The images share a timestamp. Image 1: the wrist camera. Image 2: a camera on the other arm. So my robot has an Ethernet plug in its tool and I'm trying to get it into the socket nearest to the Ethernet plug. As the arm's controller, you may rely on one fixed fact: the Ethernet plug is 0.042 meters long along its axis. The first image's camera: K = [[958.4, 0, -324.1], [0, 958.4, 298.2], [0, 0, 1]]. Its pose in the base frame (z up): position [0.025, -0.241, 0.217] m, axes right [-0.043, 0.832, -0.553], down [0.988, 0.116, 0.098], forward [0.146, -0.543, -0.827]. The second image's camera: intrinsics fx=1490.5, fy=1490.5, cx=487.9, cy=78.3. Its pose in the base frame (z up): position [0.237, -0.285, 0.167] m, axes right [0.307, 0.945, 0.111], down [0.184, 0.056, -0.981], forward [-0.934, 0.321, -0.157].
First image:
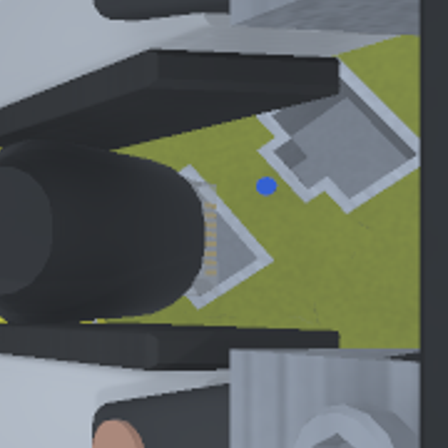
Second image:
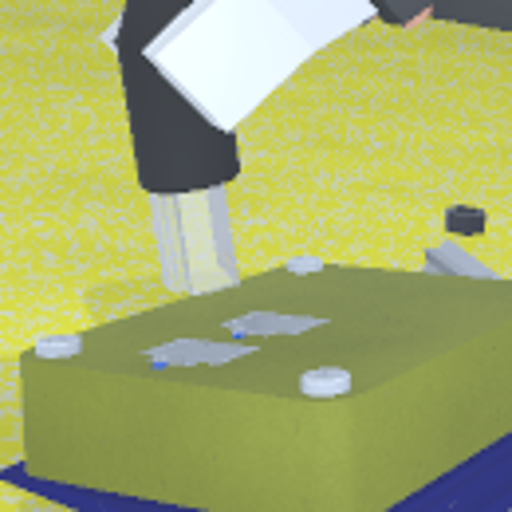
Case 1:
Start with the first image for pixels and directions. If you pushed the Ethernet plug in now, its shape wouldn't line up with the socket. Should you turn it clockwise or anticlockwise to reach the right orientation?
Turn it anticlockwise.
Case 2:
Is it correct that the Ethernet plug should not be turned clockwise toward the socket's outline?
Yes
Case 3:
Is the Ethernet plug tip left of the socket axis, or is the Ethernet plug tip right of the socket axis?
right
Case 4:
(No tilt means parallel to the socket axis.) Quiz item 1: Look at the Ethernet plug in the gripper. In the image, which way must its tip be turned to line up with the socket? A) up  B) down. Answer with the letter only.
B
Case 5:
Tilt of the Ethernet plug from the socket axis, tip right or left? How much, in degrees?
right, 7°
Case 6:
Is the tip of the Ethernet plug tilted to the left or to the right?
The tip is tilted to the right.
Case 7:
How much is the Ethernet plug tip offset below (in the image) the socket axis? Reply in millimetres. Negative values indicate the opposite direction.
1
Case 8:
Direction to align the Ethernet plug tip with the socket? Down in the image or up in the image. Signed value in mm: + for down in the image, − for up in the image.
-1
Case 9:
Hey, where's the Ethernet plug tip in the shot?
(184, 241)
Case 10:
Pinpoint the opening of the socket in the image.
(193, 236)
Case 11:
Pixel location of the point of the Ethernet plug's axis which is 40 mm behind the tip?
(6, 231)
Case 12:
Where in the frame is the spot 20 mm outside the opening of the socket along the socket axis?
(151, 220)
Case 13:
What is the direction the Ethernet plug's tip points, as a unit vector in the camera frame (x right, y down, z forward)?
[0.72, -0.02, 0.69]
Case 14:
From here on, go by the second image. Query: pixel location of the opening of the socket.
(200, 351)
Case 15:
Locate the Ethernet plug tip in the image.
(206, 282)
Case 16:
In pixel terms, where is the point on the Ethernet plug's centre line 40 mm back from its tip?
(163, 5)
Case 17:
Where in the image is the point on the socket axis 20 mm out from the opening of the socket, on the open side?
(193, 213)
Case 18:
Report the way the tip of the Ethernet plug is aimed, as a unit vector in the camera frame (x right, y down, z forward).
[0.11, 0.98, 0.18]
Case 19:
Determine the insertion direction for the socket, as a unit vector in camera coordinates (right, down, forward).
[0.03, 1.00, 0.08]
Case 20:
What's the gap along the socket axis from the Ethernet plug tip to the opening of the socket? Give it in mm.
10 mm
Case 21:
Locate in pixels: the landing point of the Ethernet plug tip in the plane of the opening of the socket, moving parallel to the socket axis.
(209, 352)
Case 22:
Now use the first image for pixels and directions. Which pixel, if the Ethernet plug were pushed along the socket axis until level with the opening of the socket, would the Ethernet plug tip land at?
(203, 247)
